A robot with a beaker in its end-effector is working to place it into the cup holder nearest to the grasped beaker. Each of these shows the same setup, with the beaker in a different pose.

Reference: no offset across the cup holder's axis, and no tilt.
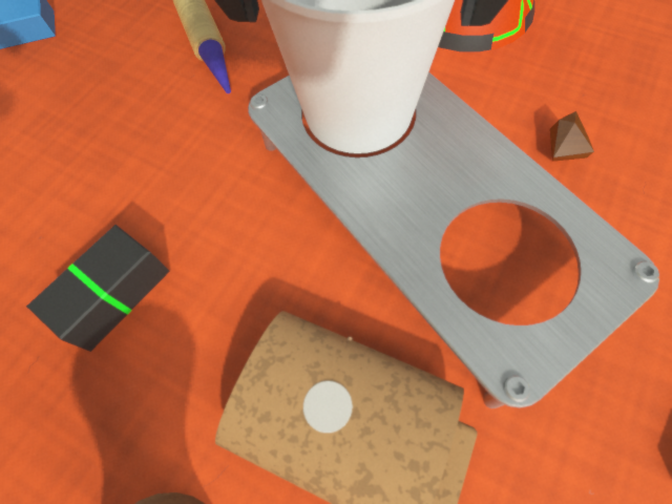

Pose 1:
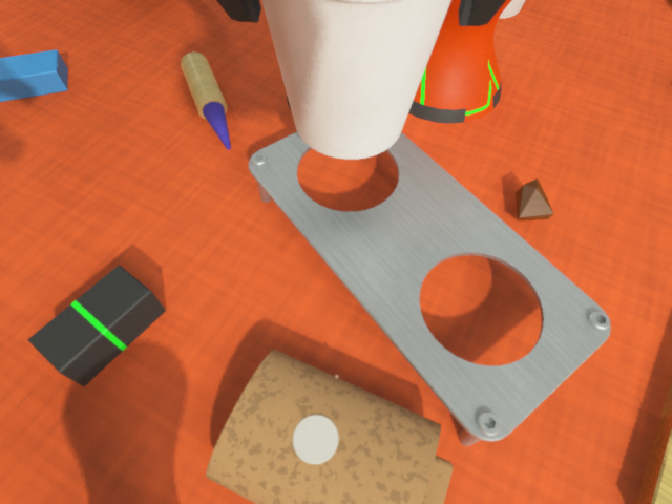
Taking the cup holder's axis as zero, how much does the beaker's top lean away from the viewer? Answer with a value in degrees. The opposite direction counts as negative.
0

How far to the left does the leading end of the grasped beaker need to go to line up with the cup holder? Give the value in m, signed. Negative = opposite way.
-0.001

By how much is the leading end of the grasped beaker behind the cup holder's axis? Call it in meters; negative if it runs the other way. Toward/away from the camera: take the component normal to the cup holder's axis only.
0.001
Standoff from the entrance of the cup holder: 0.025 m

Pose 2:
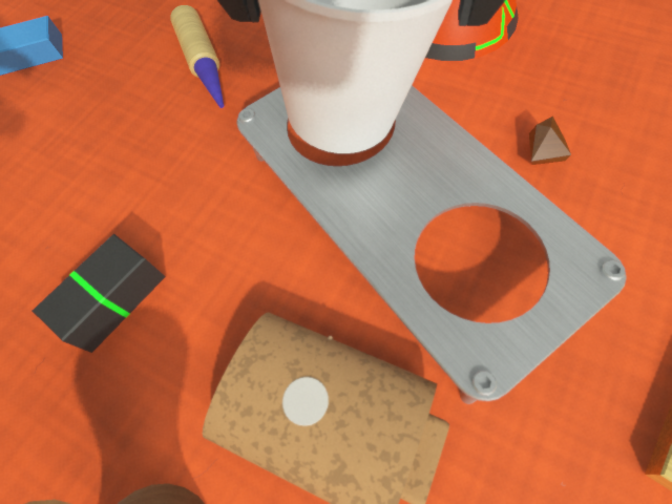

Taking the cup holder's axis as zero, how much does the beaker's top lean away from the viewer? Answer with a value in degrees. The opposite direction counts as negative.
-1

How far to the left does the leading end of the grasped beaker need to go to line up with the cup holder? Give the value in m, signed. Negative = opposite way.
0.000

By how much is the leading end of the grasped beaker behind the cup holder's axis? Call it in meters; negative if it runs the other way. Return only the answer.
-0.002
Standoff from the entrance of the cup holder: 0.008 m

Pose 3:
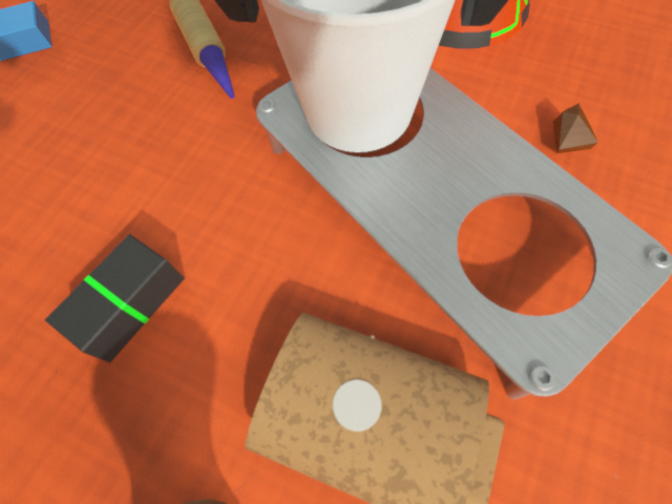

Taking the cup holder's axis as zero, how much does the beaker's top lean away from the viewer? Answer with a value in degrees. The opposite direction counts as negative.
-1

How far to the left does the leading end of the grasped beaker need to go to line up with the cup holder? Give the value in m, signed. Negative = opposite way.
-0.003

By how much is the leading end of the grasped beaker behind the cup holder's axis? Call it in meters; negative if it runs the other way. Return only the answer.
0.000
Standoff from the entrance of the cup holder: 0.001 m

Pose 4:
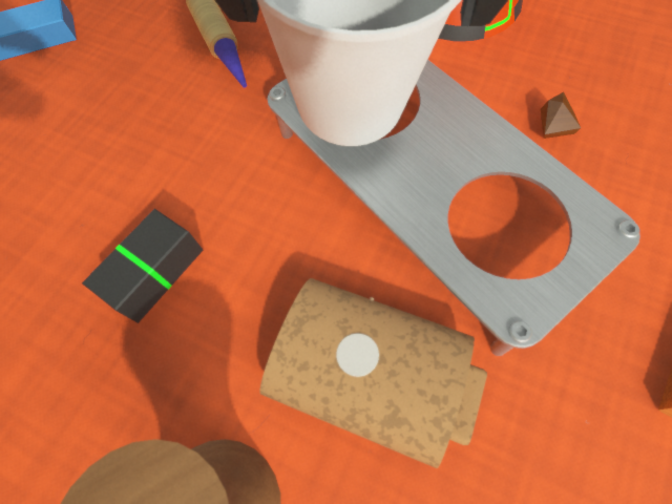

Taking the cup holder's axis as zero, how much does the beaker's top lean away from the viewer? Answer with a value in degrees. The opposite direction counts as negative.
-6

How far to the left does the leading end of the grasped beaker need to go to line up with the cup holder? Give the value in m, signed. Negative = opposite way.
-0.007

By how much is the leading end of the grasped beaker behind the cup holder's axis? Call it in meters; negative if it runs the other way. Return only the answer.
-0.012
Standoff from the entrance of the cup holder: 0.012 m

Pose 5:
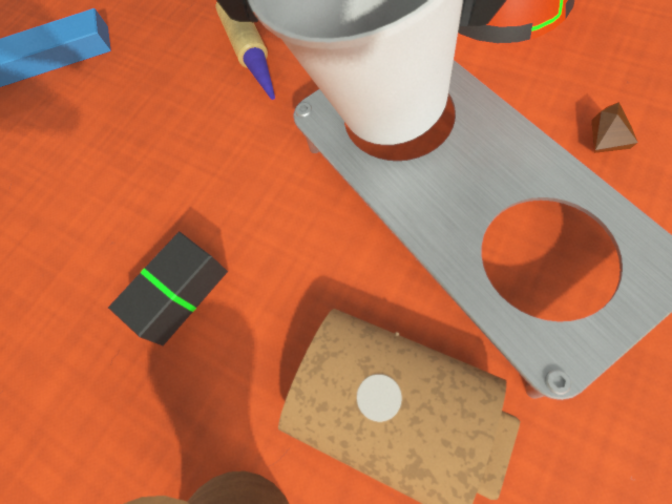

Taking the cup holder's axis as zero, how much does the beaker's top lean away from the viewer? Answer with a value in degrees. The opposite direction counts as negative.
-5

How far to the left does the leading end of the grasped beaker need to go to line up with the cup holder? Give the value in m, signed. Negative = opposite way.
-0.002

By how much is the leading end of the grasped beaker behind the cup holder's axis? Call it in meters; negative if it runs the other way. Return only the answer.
0.001
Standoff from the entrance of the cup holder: 0.007 m

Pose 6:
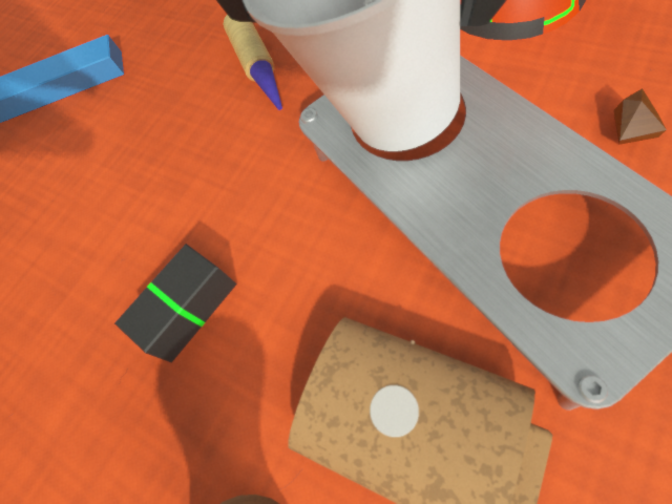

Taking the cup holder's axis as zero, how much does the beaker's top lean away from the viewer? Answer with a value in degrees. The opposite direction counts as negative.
0

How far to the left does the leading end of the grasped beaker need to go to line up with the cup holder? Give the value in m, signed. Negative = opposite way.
0.000

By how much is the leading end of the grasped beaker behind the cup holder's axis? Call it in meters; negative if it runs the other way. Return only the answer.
0.000
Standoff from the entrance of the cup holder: 0.004 m

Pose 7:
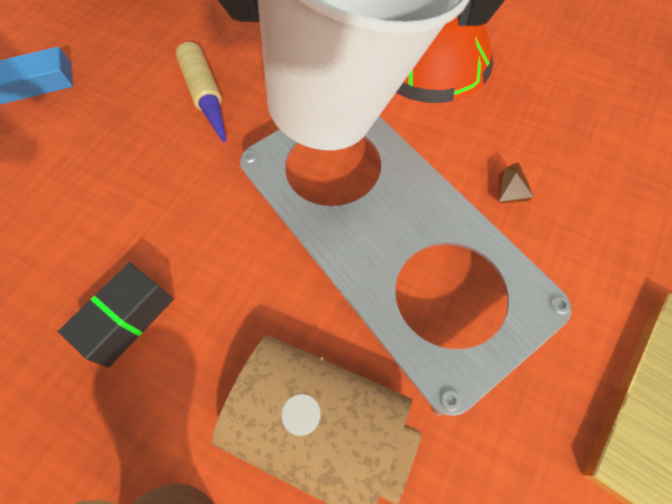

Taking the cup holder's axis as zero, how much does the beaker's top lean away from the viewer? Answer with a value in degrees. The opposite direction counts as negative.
-3

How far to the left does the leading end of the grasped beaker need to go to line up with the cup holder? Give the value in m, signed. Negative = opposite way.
-0.002

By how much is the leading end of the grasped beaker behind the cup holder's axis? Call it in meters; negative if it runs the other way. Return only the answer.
0.001
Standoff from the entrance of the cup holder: 0.033 m
